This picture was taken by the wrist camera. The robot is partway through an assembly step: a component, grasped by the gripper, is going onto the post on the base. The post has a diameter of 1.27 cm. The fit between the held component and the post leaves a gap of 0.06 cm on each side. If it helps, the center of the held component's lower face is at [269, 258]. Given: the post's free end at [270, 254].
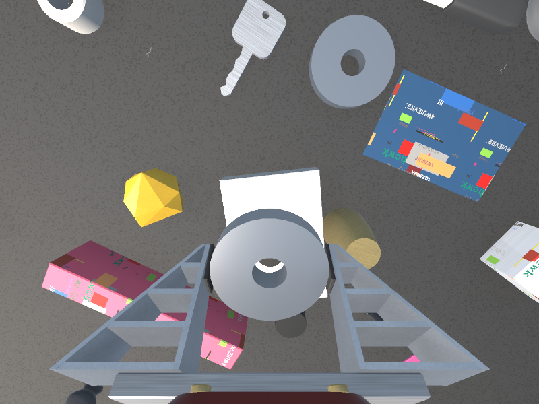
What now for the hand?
Tilt the component's tail end 4.9° toward the camera, pivoting on its leading end. Then slide it straight on.
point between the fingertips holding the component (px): [269, 251]
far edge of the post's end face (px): [269, 266]
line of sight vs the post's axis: 25.6°
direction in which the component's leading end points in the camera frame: [0.00, -0.32, 0.95]
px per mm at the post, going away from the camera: 2.0
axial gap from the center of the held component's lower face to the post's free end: 5 mm
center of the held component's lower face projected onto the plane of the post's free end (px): [269, 253]
